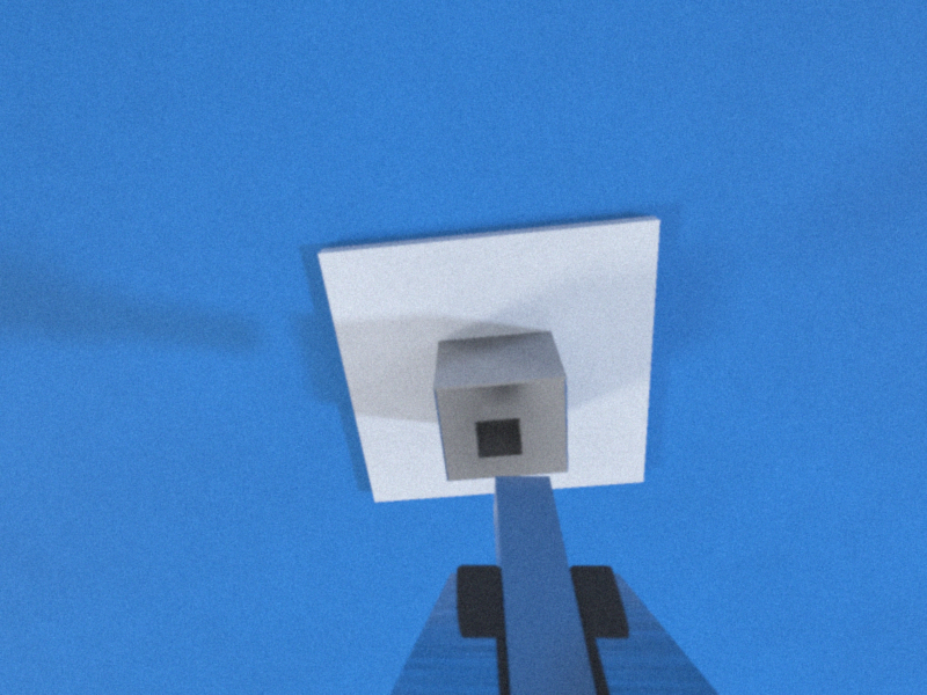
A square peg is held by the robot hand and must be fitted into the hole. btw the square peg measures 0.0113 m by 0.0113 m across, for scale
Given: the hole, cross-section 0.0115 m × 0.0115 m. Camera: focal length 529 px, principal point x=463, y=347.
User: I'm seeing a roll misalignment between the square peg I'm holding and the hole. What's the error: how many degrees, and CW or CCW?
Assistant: 6° CW

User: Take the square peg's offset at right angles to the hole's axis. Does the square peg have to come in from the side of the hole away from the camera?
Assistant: No

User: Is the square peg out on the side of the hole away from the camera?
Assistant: No

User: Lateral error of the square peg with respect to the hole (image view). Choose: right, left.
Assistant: Right

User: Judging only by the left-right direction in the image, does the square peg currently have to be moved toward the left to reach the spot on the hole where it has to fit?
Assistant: Yes
